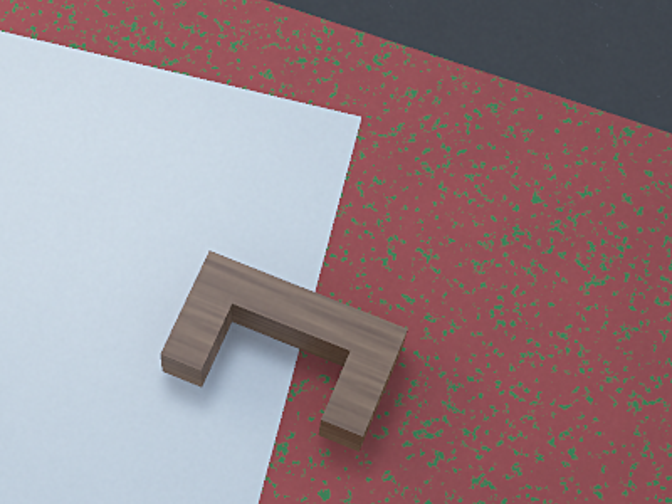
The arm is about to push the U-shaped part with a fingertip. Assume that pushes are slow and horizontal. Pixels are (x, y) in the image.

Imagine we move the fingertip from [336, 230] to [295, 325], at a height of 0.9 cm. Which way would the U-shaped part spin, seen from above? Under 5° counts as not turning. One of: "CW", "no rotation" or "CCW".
no rotation
